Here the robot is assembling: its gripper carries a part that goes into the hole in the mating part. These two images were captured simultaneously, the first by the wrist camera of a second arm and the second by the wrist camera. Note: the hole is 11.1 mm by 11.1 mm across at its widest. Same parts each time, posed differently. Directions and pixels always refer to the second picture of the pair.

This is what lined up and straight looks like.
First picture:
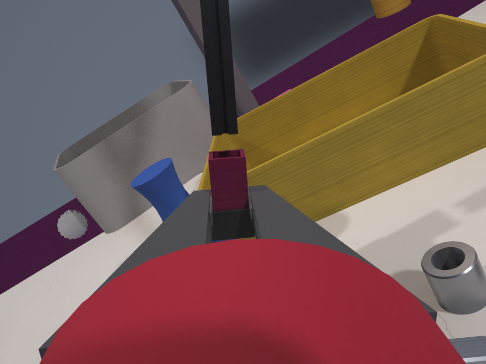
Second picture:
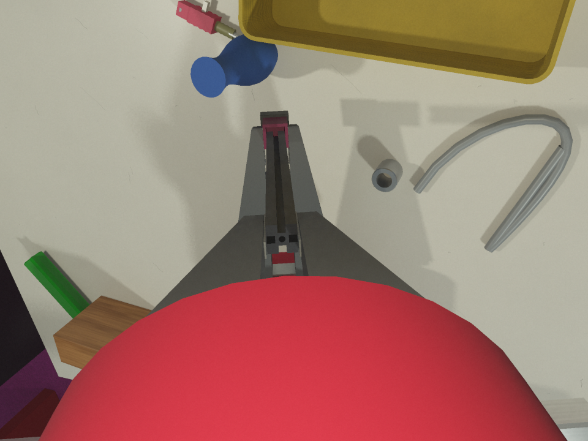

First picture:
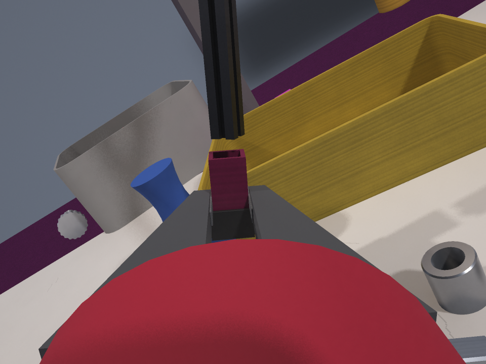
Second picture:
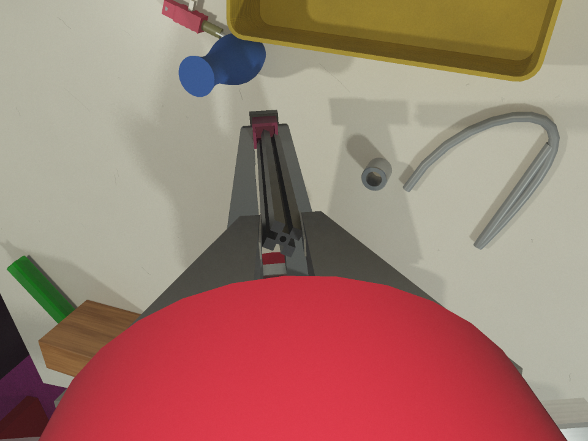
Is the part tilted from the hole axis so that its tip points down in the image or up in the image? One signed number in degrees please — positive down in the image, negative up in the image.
0

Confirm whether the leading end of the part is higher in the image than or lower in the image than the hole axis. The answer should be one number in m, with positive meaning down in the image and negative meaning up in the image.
0.001

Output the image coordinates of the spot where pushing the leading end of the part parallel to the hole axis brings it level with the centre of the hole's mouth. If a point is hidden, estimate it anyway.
(267, 137)

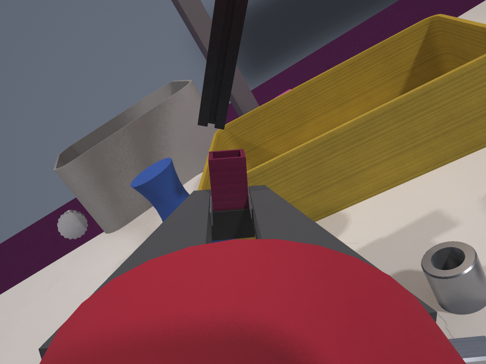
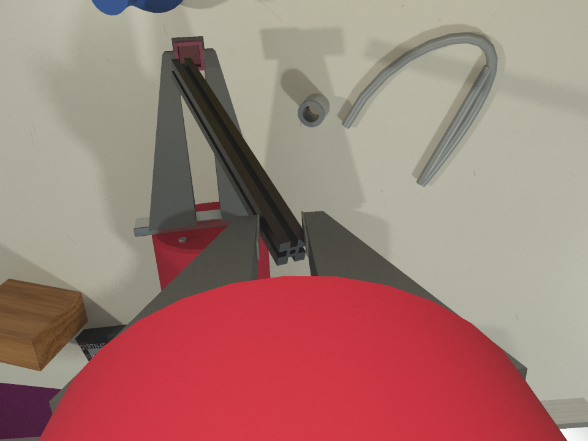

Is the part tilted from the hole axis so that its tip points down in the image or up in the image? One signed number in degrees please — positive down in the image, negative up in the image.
-20

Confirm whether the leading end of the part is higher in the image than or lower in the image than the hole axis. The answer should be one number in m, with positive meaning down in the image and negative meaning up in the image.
0.004

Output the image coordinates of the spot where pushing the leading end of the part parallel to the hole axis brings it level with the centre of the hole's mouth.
(181, 65)

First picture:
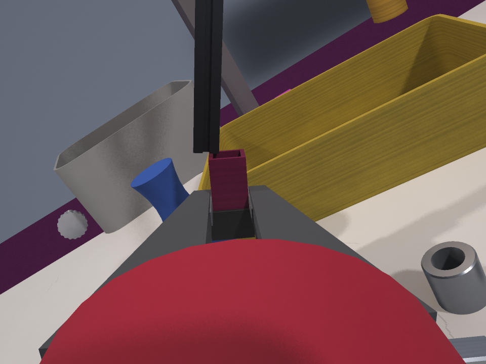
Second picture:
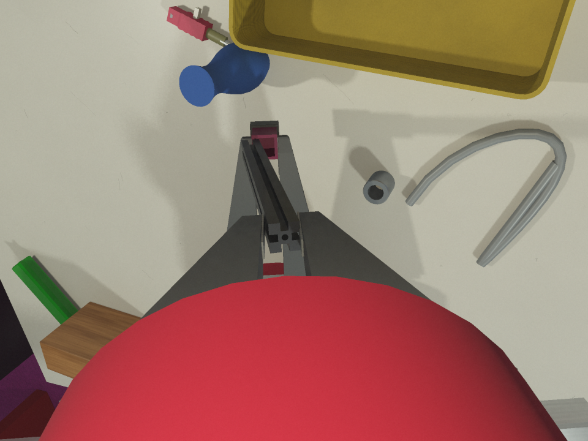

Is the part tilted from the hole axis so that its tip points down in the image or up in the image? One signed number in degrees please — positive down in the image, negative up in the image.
2

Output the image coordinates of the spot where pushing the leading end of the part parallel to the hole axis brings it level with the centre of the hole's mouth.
(250, 147)
